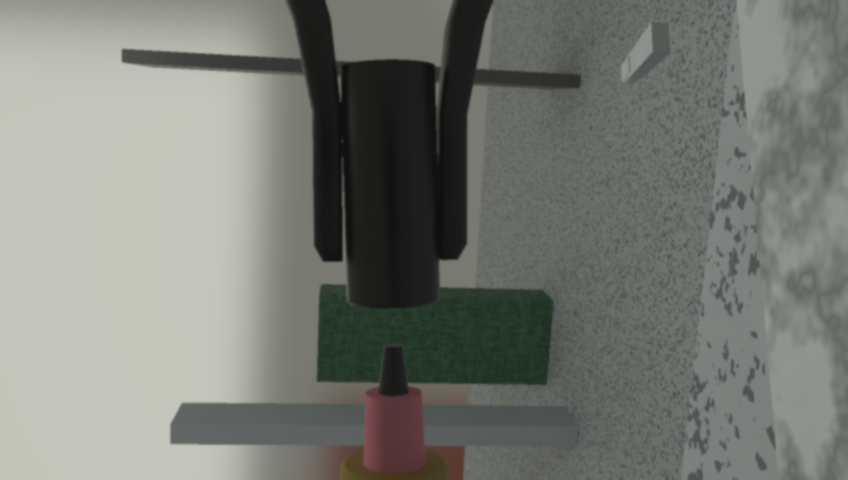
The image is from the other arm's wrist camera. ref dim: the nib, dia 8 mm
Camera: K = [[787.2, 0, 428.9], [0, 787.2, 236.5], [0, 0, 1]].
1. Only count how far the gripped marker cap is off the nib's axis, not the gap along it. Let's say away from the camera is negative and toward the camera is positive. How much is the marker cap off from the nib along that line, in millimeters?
+2.4 mm
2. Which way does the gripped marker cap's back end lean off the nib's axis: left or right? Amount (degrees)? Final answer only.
1° left
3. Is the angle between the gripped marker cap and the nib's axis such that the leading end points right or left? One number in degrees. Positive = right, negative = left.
1
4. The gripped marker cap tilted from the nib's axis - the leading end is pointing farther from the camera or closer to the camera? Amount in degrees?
0°
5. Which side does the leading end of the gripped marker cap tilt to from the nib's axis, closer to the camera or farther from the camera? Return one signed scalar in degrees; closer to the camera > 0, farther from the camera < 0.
0
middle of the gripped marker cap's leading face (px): [393, 301]
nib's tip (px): [393, 345]
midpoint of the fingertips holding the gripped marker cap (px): [390, 259]
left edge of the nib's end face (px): [383, 345]
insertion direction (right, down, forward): [0.01, 1.00, 0.06]
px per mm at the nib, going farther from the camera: 1.6
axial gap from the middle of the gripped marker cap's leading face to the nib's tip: 6.0 mm
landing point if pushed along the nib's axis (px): [394, 349]
